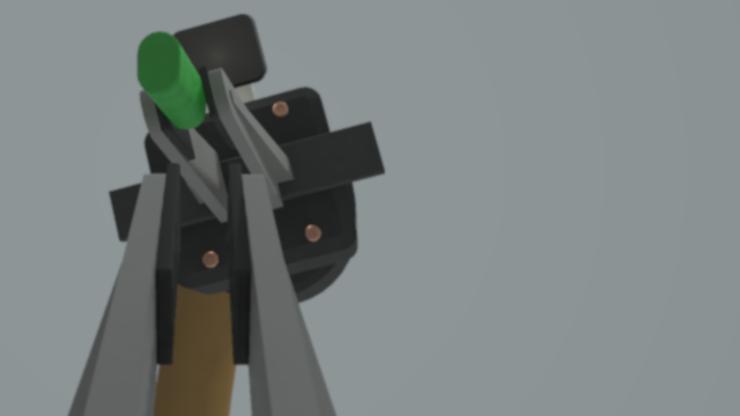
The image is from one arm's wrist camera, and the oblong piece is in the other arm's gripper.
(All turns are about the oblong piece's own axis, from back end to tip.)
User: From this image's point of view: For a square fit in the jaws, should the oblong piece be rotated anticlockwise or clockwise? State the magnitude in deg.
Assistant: anticlockwise, 14°
